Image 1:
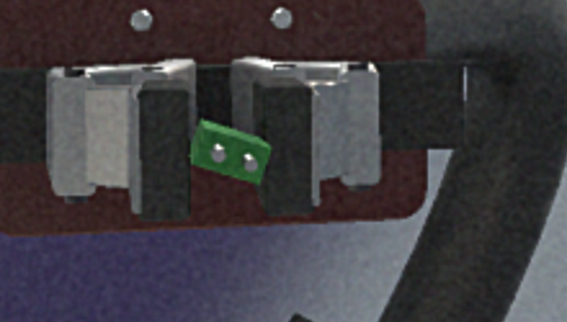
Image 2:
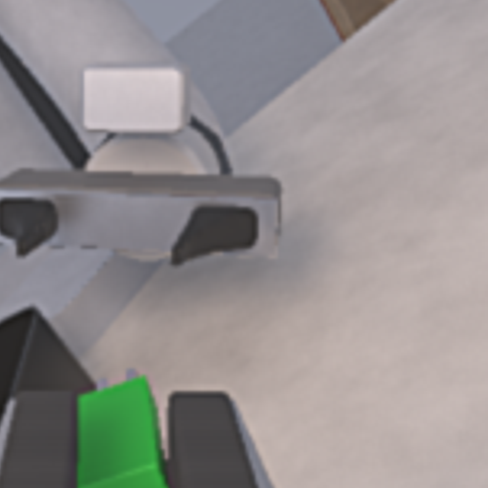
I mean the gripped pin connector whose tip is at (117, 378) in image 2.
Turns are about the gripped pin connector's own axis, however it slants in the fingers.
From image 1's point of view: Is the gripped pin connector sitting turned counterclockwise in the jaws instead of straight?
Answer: No
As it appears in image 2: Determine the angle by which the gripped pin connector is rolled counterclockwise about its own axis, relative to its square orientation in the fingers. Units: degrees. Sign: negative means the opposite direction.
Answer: +19
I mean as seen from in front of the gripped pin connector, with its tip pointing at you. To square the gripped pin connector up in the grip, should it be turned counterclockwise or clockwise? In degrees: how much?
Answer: Counterclockwise, 19°
